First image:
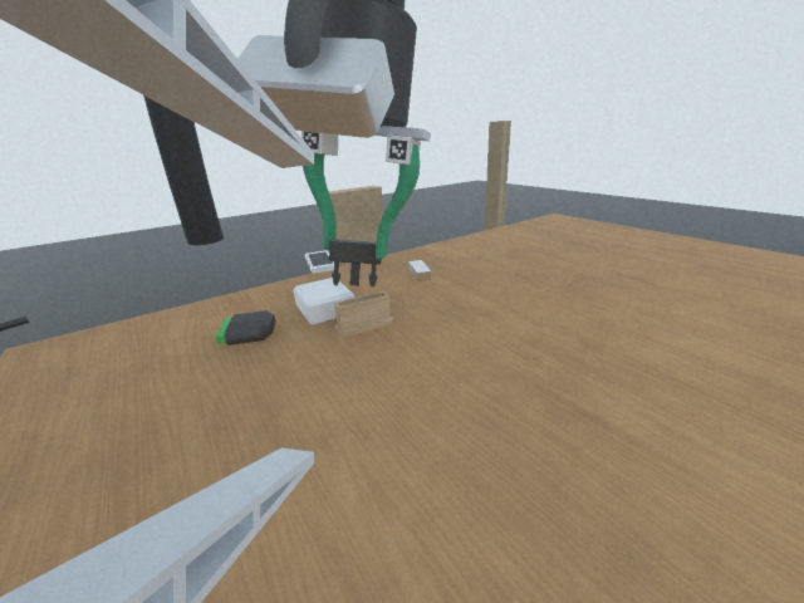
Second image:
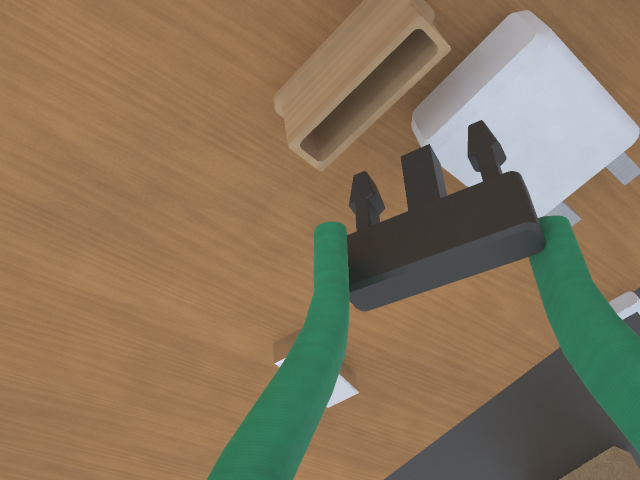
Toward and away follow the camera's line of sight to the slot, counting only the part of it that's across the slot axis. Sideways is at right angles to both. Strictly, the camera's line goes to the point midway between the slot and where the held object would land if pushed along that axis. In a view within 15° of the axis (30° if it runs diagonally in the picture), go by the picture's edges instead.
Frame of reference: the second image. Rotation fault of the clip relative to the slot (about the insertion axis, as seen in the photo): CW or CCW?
CW
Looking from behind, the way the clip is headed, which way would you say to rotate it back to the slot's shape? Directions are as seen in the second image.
Counterclockwise.
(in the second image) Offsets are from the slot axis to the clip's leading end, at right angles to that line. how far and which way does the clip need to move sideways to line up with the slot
6.0 mm left
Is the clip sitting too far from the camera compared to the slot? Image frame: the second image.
Yes
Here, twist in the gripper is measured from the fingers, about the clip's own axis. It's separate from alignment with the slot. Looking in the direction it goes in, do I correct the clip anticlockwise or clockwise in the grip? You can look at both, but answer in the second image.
clockwise
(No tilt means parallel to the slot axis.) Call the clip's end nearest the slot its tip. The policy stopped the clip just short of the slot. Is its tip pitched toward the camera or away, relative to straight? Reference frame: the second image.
Its tip is pitched toward the camera.
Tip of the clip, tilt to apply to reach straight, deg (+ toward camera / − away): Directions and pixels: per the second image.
-4°
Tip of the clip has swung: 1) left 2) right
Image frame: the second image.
2
